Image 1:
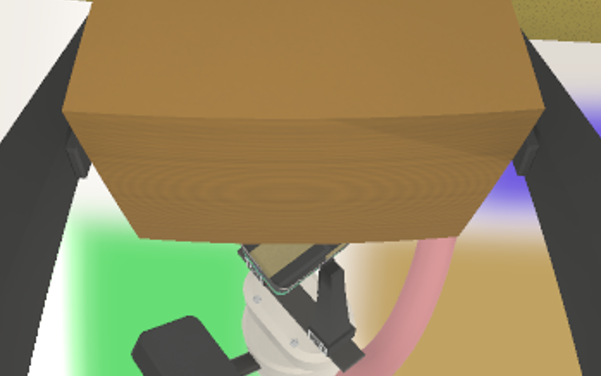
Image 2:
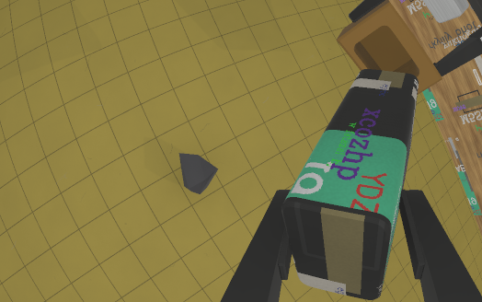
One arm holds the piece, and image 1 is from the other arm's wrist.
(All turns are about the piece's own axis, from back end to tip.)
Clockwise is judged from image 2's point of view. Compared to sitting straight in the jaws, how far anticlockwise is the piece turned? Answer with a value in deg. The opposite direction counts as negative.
1

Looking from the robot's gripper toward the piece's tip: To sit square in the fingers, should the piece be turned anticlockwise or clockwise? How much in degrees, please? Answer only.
clockwise, 1°

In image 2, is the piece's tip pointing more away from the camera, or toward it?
away
